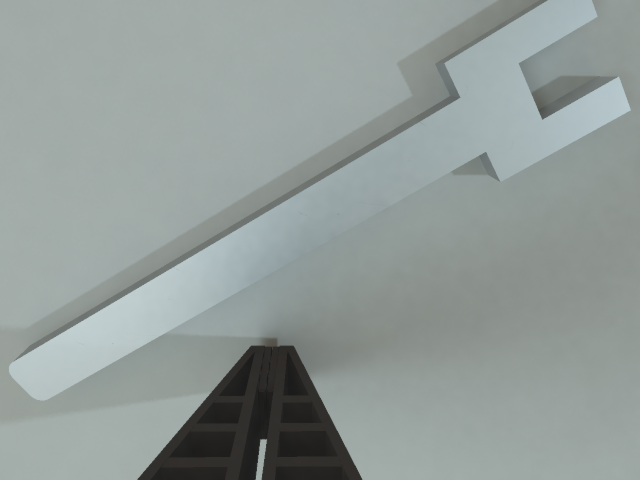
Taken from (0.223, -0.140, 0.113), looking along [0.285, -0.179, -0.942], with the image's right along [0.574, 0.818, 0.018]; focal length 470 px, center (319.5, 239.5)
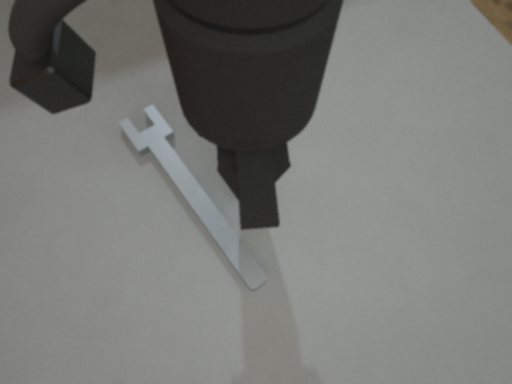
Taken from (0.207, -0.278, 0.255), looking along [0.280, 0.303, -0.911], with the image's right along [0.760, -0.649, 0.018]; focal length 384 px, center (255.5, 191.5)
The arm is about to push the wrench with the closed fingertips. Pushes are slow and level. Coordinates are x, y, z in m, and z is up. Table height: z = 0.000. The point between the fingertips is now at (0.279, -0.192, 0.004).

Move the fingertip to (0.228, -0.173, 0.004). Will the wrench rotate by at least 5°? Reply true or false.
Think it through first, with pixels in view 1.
The push goes from (272, 368) to (205, 178).
In view 1, it goes mostly up.
The center of mass is at (308, 215).
The push's line passes left of the center of mass.
Pushing up, left of the center of mass, turns it clockwise.
Answer: true
